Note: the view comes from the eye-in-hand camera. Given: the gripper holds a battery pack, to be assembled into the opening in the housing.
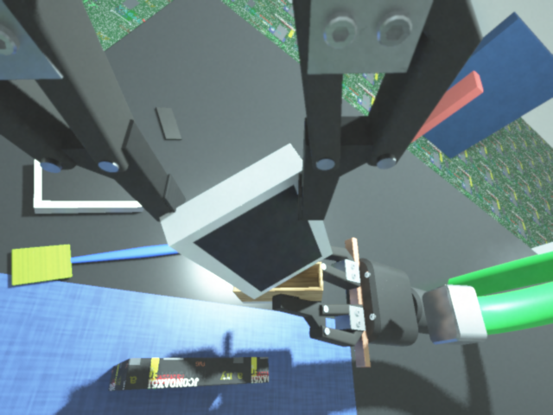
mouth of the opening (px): (277, 276)
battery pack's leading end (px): (288, 267)
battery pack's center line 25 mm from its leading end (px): (278, 254)
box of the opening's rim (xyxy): [235, 265, 319, 288]
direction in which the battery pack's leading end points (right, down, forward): [0.23, 0.44, 0.87]
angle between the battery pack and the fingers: 12 degrees
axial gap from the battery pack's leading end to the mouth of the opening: 25.6 mm
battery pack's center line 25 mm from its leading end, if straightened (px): (285, 253)
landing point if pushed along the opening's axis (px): (291, 279)

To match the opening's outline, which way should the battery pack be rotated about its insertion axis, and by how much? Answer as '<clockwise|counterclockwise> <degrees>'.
clockwise 27

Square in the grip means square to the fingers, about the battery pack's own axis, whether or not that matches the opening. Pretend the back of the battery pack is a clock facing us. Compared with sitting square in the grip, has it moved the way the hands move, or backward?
It has moved backward, 27°.

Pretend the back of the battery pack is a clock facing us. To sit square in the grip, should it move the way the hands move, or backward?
It should move the way the hands move, 27°.

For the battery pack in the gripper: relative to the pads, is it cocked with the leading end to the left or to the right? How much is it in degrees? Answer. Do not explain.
12 degrees right

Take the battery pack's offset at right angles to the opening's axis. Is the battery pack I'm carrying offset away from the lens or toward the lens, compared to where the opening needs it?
It's offset toward the lens.

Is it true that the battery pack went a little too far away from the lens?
No

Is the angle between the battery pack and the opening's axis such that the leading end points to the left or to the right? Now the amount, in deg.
9 degrees right

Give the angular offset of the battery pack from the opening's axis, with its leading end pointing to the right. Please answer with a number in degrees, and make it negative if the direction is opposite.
9
